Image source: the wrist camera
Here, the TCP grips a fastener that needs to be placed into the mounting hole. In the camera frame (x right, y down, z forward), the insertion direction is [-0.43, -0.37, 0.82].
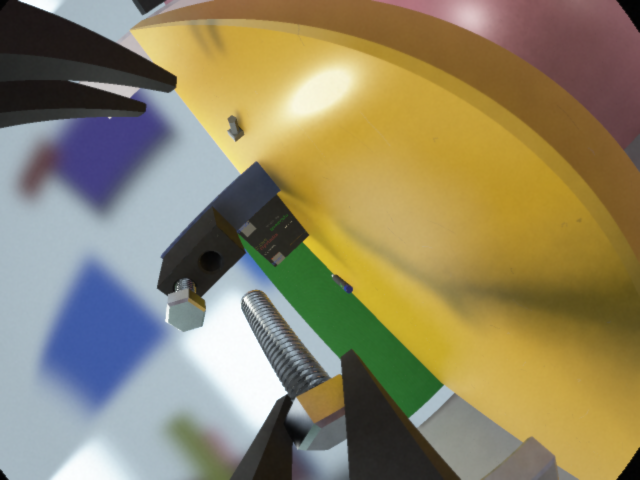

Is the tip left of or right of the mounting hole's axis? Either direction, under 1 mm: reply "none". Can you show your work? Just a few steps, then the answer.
Tip at (253, 302), mounting hole at (211, 262)
Gap along the axis ≈ 66.5 mm
Pushed straight in, it lands at (236, 258)
Its miss has a component of 25.8 px right
Scale that way ≈ 1.11 px/mm
Offset = 25.8 / 1.11 = 23.2 mm
Answer: Right
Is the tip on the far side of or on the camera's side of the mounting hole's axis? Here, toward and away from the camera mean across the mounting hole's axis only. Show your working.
Tip at (253, 302), mounting hole at (211, 262)
Gap along the axis ≈ 66.5 mm
Pushed straight in, it lands at (236, 258)
Its miss has a component of 2.6 px away from the camera
Scale that way ≈ 1.01 px/mm
Offset = 2.6 / 1.01 = 2.6 mm
Answer: Far side
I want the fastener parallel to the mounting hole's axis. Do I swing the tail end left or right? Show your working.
Tip at (253, 302)
50 mm back along its center line: (284, 350)
If it were straight, that would be at (279, 357)
The difference has a component of 7.0 px right
At about 1.96 px/mm, that's 7.0 / 1.96 = 3.6 mm
Its tail end leans asin(3.6 / 50) = 4° that way, so its tip points left
Answer: Left
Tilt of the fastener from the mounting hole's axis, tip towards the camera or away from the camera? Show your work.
If it were straight, the fastener would be seen about 39° from end-on
It's seen about 35° from end-on
Its tail end leans 39 - 35 = 4° towards the camera, so its tip points away from the camera
Answer: Away
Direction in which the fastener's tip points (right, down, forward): [-0.49, -0.29, 0.82]
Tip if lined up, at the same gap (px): (219, 308)
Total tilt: 6°
